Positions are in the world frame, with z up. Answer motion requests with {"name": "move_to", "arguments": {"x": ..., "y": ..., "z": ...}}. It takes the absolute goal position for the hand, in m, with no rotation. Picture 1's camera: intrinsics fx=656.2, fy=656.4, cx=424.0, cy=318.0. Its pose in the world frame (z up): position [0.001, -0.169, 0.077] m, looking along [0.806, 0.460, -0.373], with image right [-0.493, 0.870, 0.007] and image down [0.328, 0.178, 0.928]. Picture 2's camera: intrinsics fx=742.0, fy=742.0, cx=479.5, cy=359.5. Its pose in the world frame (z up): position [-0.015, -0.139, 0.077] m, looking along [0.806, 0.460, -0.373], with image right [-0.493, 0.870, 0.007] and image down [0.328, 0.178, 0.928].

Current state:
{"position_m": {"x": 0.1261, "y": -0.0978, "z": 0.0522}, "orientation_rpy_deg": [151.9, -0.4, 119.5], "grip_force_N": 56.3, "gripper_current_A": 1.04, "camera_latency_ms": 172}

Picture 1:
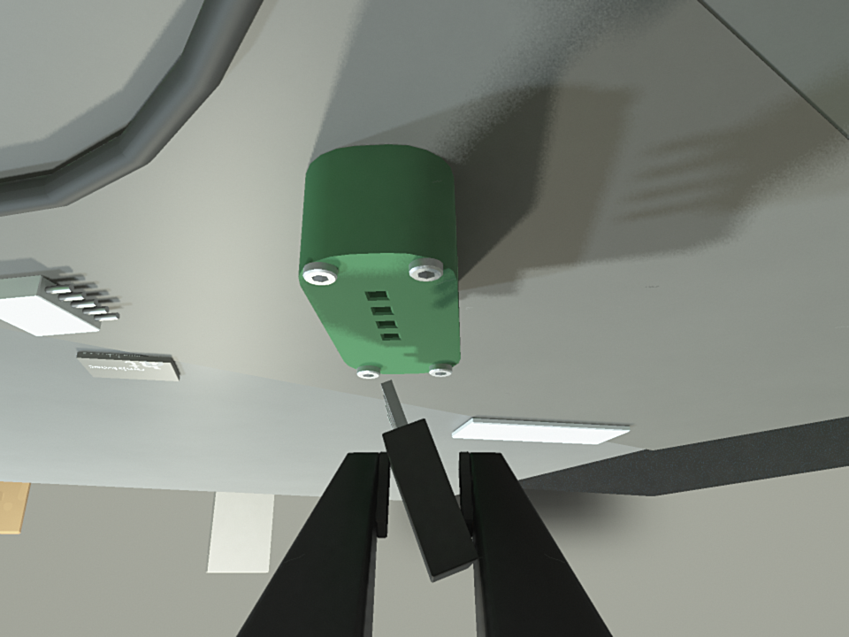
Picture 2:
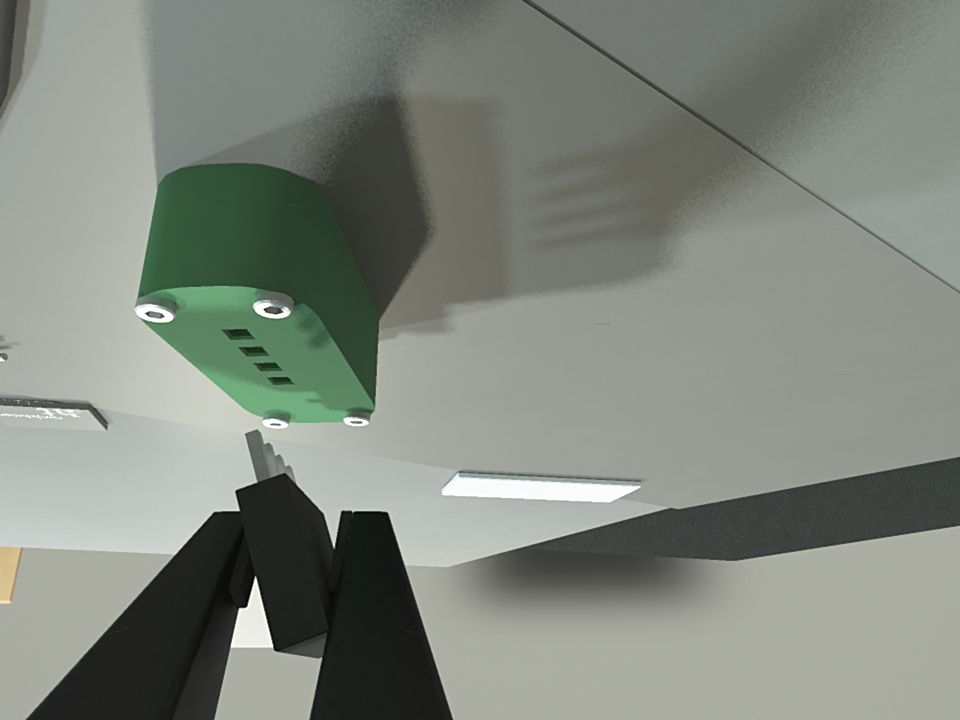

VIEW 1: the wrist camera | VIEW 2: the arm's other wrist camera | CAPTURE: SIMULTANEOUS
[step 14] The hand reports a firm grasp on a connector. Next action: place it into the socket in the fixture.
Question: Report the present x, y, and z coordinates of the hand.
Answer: {"x": 0.1261, "y": -0.0978, "z": 0.0522}

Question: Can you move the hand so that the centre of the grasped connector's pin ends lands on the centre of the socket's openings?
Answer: {"name": "move_to", "arguments": {"x": 0.1182, "y": -0.1032, "z": 0.0363}}

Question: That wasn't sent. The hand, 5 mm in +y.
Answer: {"name": "move_to", "arguments": {"x": 0.1261, "y": -0.0928, "z": 0.0522}}
